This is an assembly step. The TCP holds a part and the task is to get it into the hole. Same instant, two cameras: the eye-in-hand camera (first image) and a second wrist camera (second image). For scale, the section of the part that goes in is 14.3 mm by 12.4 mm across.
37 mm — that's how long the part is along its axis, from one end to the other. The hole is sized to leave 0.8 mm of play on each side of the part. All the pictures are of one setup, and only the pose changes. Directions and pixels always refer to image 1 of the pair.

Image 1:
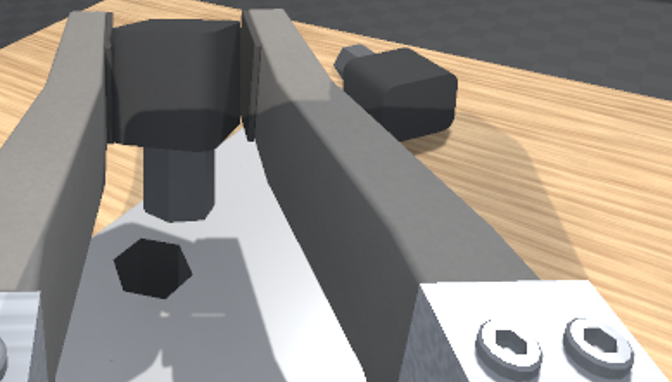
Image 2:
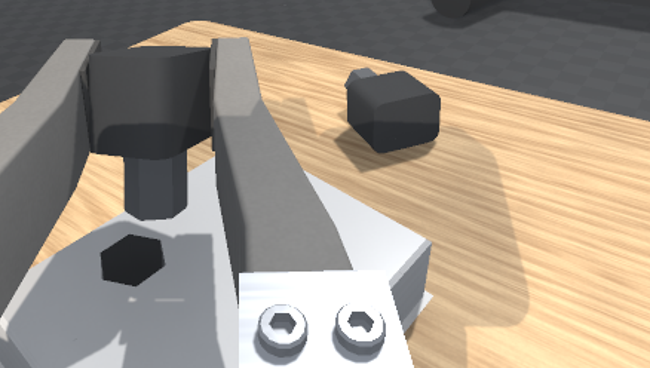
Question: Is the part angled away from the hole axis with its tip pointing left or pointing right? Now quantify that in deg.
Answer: 1° right
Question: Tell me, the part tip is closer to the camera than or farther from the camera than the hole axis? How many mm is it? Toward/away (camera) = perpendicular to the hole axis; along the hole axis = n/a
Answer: 5.0 mm farther
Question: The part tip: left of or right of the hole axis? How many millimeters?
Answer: 5.2 mm right
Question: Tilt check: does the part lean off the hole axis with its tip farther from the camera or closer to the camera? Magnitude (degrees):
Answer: 21° closer
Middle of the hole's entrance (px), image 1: [152, 267]

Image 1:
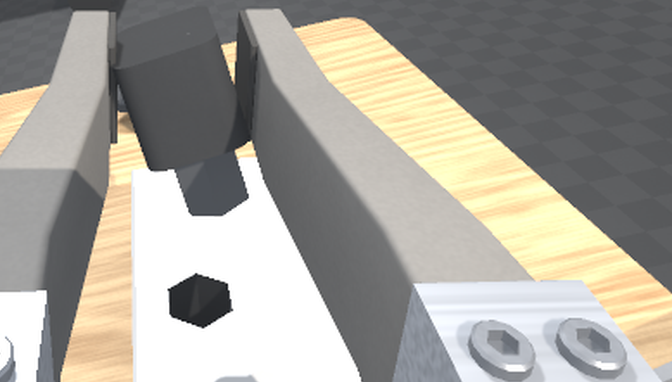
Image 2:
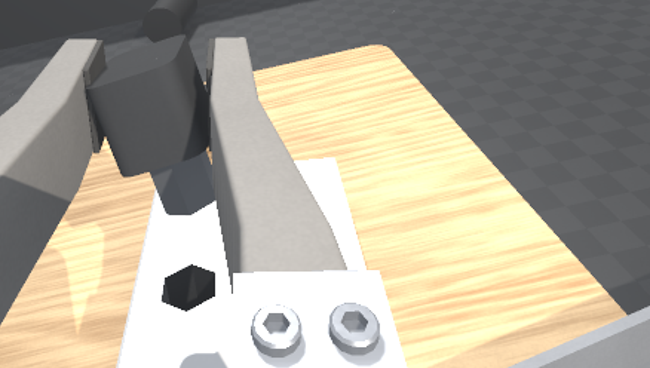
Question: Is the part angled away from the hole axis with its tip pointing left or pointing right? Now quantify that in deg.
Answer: 13° right
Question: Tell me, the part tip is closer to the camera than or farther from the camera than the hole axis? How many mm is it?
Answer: 3.8 mm closer
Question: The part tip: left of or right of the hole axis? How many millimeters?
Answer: 5.8 mm right
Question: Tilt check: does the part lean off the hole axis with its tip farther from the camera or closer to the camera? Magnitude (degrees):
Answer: 7° closer
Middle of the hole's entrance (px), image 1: [199, 299]

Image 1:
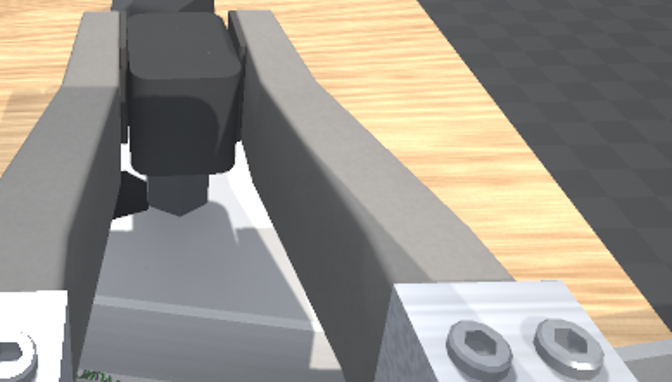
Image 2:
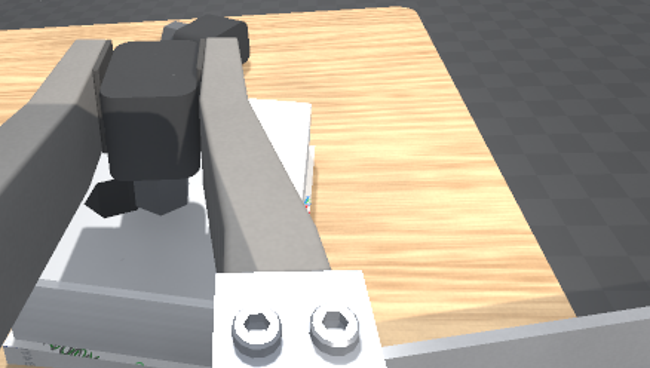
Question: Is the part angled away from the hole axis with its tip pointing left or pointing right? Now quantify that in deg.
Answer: 0°
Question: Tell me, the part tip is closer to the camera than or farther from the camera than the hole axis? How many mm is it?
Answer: 2.4 mm closer
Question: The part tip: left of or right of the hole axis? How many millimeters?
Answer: 12.4 mm right
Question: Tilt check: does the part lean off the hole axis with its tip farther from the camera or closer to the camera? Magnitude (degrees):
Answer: 0°
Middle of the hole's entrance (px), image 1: [118, 193]
